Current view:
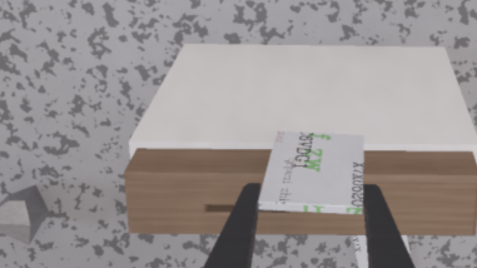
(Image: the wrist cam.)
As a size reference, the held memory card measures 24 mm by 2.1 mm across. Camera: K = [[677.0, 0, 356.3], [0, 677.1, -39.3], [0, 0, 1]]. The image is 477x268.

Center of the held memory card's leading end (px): (320, 136)
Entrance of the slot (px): (247, 209)
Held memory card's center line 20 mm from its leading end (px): (314, 178)
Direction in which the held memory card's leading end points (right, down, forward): [0.02, -0.27, 0.96]
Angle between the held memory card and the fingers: 4°
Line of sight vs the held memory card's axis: 31°
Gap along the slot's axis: 2.2 mm
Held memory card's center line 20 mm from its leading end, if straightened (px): (318, 178)
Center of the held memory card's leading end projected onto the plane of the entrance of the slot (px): (320, 132)
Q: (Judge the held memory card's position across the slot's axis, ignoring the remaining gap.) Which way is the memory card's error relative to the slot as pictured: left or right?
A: Right
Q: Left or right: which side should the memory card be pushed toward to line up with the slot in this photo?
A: left
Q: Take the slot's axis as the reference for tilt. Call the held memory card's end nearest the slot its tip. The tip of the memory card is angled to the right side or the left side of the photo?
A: It is angled to the right side.
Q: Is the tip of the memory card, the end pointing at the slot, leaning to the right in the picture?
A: Yes
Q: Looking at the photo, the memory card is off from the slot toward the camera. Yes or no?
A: Yes
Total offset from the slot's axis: 32.8 mm
